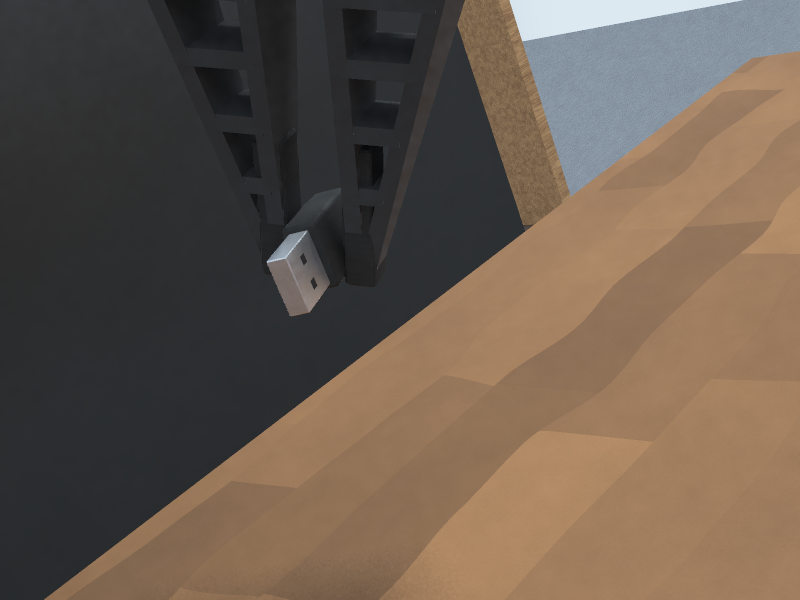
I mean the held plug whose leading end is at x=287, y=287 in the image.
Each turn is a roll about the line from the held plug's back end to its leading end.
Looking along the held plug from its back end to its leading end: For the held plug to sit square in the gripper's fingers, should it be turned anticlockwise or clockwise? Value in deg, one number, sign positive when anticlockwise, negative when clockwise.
20

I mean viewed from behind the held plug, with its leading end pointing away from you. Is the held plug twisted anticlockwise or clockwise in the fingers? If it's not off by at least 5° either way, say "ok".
Clockwise

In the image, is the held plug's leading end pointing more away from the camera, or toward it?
Toward

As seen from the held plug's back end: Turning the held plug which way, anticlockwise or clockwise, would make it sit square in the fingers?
Anticlockwise
